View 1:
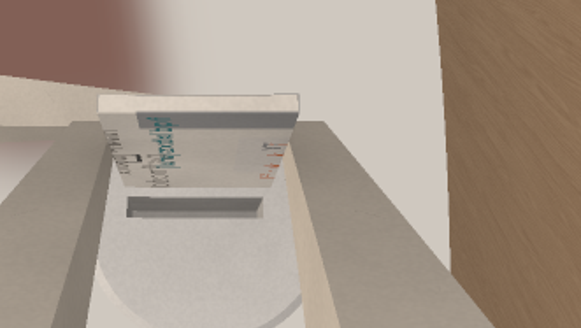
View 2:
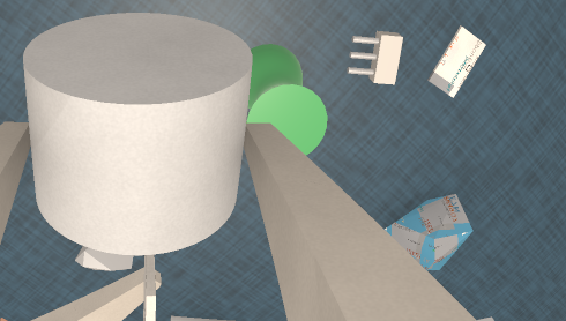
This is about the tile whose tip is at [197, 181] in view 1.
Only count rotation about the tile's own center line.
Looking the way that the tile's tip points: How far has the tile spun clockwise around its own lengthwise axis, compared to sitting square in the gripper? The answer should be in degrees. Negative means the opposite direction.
0.0
